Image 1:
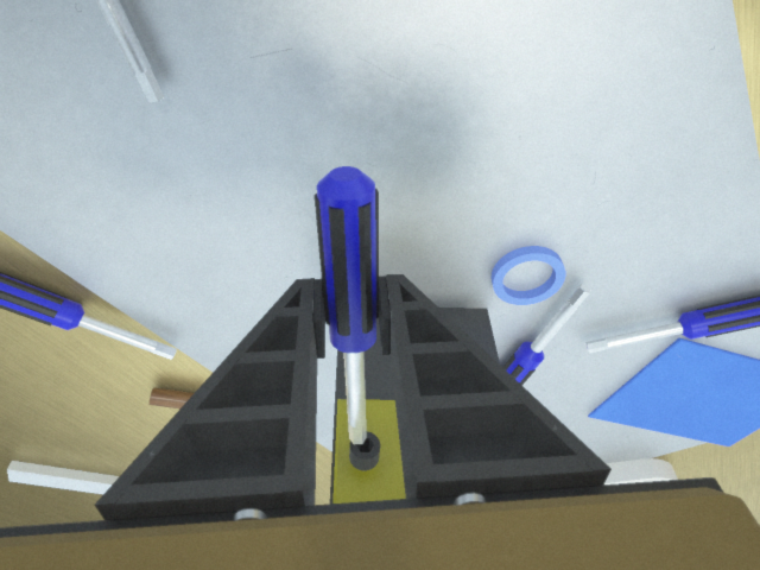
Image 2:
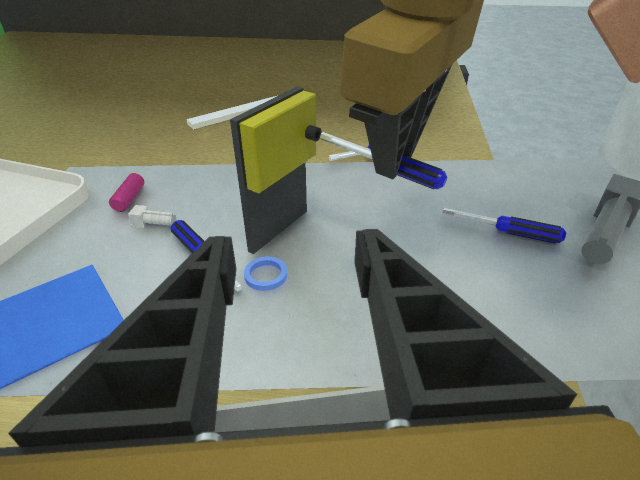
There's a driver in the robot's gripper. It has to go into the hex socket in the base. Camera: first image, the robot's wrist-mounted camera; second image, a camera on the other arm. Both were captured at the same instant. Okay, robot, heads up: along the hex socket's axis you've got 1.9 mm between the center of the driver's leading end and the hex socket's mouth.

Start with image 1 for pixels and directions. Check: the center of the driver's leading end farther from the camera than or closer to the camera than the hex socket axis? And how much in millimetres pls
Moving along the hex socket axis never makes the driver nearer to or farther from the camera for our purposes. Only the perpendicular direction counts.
Farther, 1.3 mm
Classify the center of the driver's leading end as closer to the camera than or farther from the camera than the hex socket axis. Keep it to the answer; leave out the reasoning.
Farther
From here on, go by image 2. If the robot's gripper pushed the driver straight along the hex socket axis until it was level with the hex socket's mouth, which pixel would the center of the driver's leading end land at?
[319, 135]
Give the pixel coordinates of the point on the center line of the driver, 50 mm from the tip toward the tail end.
[380, 157]
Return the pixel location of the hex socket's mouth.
[317, 134]
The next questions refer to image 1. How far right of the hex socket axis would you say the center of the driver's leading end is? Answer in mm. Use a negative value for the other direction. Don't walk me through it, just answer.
-2.6
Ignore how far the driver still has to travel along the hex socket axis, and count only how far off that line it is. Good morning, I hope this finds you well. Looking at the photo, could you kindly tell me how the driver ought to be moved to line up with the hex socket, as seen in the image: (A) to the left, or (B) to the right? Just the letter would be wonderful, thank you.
B
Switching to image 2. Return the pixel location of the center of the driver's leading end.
[321, 135]
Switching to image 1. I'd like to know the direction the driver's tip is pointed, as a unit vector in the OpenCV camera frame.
[0.00, 0.78, 0.63]
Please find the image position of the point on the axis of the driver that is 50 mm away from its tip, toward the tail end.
[352, 331]
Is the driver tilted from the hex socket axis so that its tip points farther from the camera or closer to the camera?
Closer
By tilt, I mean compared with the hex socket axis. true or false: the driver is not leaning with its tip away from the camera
true
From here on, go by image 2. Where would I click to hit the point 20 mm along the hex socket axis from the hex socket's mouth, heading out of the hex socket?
[339, 141]
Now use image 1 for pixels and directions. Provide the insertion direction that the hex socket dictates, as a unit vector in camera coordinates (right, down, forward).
[-0.06, 0.72, 0.69]
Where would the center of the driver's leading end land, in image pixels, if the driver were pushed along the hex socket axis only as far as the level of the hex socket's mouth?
[357, 441]
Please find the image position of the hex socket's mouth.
[365, 444]
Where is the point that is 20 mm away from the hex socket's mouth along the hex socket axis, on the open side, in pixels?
[367, 412]
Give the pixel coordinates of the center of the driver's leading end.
[357, 438]
